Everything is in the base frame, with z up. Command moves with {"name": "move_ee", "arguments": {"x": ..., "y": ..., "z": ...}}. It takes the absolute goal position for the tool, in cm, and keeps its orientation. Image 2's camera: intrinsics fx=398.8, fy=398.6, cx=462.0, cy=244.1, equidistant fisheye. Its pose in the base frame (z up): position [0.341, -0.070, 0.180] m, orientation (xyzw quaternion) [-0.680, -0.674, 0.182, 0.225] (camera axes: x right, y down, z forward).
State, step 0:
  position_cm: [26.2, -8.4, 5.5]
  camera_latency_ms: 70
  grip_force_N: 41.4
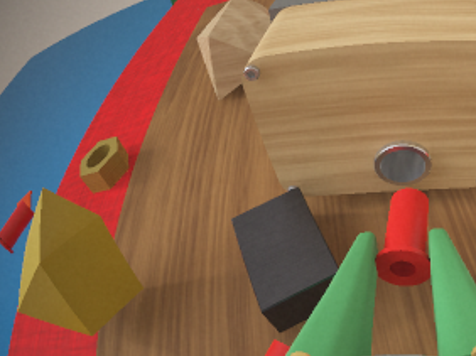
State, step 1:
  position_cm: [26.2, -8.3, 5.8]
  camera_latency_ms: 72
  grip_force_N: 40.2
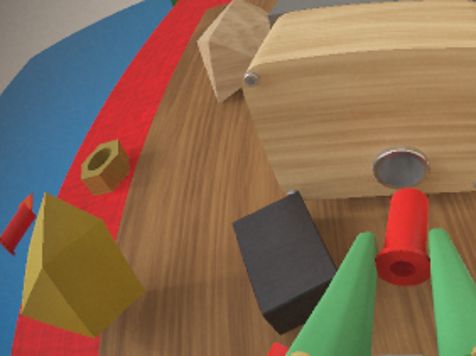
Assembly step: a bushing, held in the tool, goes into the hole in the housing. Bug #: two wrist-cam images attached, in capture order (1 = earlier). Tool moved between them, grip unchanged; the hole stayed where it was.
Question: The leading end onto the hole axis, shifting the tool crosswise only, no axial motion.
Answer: {"name": "move_ee", "arguments": {"x": 26.2, "y": -8.6, "z": 6.2}}
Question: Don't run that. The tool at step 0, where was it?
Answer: [26.2, -8.4, 5.5]
